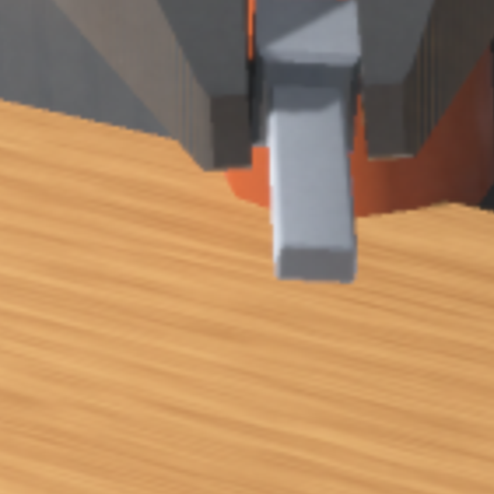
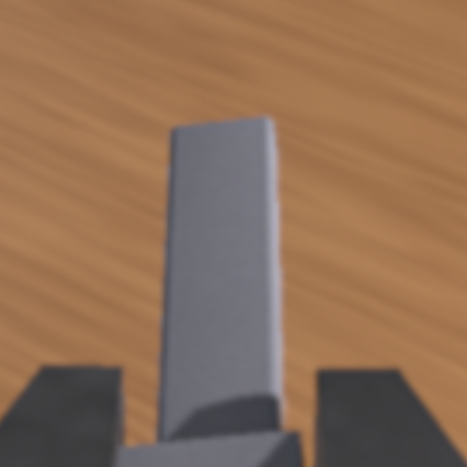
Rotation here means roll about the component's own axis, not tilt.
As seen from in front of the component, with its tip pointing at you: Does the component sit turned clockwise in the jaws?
yes
